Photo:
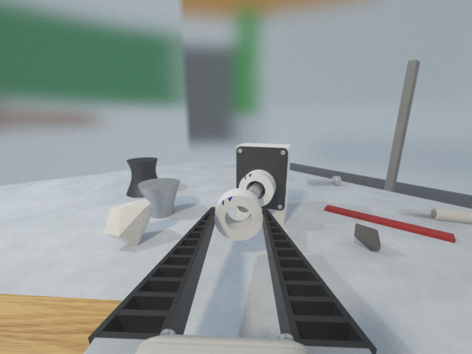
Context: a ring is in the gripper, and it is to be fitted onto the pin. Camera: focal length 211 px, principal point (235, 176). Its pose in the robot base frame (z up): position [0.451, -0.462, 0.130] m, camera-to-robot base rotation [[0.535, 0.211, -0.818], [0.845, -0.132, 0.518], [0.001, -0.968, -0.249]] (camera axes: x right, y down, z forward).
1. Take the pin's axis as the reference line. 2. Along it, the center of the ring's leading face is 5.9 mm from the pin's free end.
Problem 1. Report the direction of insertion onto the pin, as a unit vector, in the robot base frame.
[-0.63, 0.78, 0.00]

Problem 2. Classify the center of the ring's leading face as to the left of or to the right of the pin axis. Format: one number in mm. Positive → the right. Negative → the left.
-3

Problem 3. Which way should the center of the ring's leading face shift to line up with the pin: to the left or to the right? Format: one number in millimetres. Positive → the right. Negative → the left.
3

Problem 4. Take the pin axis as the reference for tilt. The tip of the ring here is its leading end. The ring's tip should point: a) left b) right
b

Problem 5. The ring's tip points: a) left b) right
a

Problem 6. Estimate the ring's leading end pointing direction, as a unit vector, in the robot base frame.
[-0.82, 0.57, -0.02]

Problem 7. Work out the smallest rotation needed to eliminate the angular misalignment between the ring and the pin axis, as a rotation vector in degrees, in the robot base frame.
[1, 1, -16]

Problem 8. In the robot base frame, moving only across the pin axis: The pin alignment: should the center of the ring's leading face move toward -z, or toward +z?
+z

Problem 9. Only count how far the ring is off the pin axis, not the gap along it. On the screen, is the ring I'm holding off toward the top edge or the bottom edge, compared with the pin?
bottom

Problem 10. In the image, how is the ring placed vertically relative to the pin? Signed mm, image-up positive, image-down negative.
-2 mm
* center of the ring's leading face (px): (239, 209)
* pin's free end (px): (244, 205)
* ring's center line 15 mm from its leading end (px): (238, 215)
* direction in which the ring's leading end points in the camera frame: [0.04, -0.23, 0.97]
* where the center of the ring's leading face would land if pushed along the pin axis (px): (240, 207)
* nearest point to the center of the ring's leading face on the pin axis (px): (242, 207)
